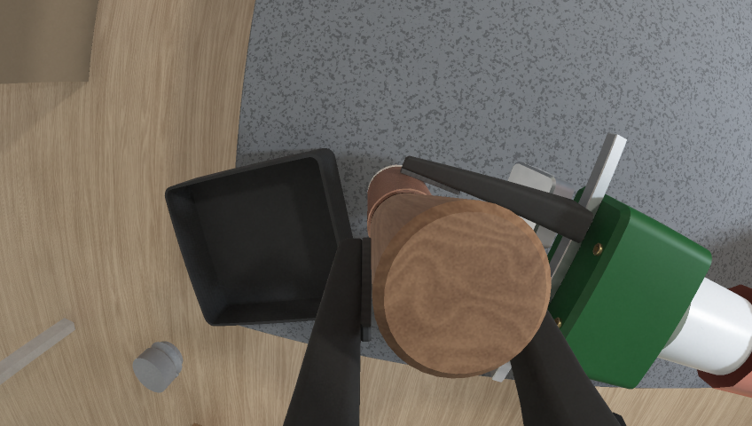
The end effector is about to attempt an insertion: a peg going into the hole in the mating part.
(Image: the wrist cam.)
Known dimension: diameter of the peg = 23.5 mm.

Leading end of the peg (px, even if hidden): (406, 229)
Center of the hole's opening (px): (405, 226)
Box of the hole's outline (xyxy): [370, 192, 439, 258]
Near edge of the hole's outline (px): (396, 193)
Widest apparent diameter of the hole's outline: 69 px
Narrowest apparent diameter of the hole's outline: 65 px
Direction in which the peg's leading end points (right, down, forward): [-0.02, -0.06, 1.00]
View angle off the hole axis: 20°
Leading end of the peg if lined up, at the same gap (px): (406, 231)
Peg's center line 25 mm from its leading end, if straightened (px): (414, 260)
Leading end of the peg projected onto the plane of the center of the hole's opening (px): (404, 223)
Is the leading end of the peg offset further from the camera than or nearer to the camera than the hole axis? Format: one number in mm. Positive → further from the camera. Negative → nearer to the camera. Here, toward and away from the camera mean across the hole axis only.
-0.9
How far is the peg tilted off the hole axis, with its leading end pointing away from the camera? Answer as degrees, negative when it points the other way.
13
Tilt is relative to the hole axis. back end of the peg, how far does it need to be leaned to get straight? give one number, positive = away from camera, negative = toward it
+13°
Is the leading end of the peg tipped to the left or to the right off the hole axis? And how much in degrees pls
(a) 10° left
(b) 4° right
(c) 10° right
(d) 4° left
d
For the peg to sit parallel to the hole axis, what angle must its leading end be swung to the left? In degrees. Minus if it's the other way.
-4
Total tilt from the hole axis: 14°
